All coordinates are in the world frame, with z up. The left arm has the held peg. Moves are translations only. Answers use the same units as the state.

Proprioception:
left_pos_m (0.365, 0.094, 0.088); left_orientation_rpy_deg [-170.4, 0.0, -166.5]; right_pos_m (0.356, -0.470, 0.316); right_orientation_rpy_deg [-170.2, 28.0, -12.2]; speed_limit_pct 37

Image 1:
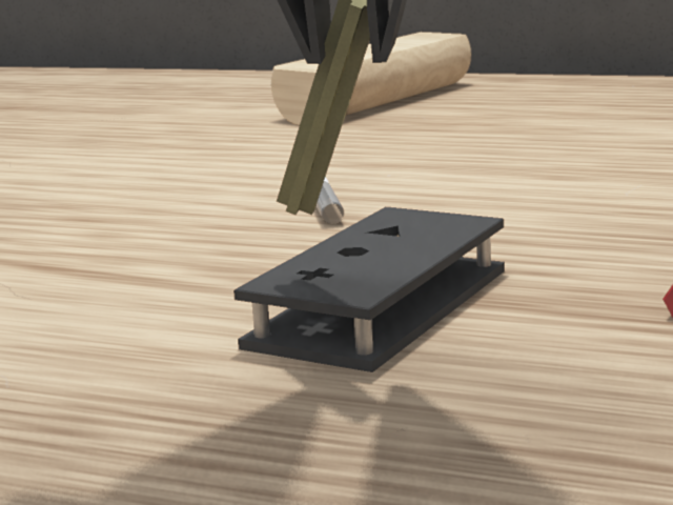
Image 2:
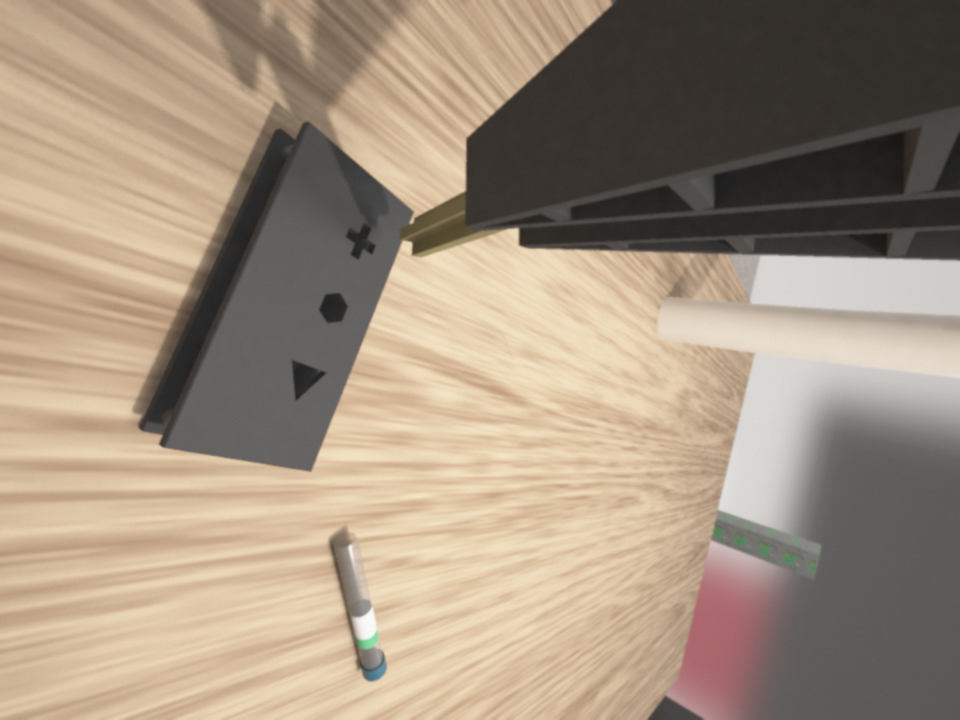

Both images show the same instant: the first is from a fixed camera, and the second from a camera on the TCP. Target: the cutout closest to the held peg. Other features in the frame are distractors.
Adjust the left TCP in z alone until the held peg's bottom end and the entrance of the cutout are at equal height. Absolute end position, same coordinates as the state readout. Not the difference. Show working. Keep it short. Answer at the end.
Now at (0.365, 0.094, 0.088)
Move by (0.000, 0.000, -0.022)
x: 0.365 + 0.000 = 0.365
y: 0.094 + 0.000 = 0.094
z: 0.088 - 0.022 = 0.066
So: (0.365, 0.094, 0.066)
